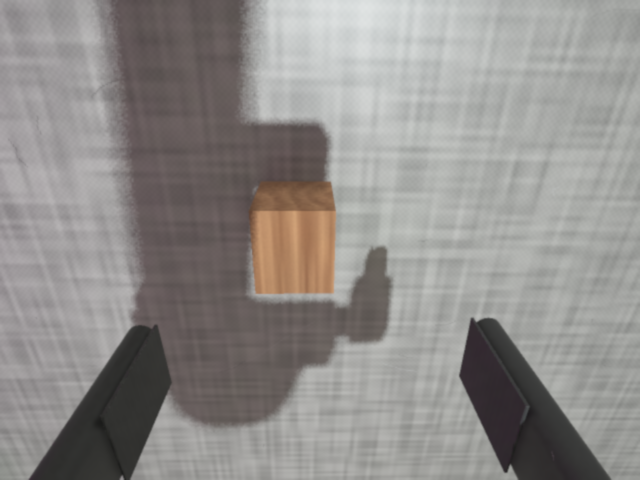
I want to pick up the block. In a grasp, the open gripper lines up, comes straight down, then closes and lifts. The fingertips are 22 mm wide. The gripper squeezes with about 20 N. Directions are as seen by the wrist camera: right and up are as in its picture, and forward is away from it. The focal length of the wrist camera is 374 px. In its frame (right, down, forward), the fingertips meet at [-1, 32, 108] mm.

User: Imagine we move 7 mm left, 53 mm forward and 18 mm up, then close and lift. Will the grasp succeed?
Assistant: No
